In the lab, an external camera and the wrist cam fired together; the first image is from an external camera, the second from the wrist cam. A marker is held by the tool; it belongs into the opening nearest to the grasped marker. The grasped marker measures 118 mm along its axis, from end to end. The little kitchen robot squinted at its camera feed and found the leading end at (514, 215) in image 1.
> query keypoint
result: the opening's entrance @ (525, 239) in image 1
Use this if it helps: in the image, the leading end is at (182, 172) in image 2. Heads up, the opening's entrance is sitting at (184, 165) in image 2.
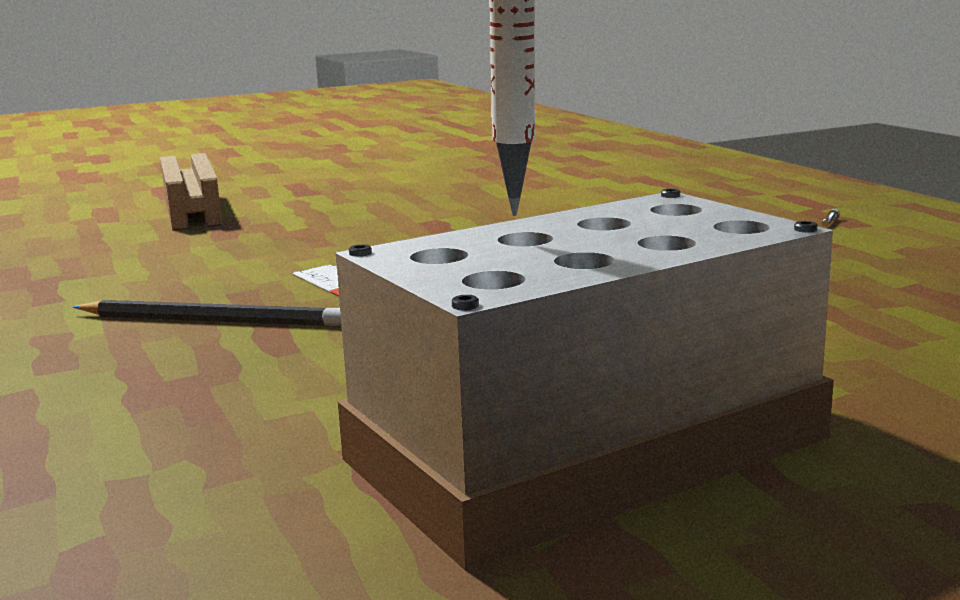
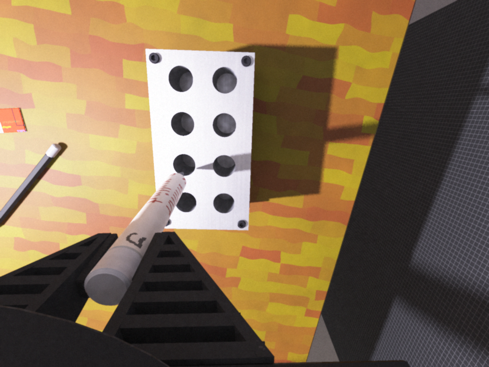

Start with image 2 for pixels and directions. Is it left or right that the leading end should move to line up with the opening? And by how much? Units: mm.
0 mm
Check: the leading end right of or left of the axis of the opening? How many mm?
0 mm
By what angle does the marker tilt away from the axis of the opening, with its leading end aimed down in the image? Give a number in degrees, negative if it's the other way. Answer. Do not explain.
-1
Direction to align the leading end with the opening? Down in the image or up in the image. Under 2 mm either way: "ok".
Up
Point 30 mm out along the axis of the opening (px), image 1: (522, 139)
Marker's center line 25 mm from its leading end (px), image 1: (513, 131)
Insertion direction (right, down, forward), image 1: [0.04, 0.95, 0.31]
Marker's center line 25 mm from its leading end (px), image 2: (175, 183)
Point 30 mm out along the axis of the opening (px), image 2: (173, 175)
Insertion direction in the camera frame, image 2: [-0.01, -0.28, 0.96]
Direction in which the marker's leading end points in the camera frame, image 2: [-0.06, -0.30, 0.95]
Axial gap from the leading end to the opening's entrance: 8 mm
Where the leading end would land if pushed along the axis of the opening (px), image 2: (185, 170)
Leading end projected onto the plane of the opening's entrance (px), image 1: (515, 241)
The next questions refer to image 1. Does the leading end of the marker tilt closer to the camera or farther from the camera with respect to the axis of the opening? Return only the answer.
Farther
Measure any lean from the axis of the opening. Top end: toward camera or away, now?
toward
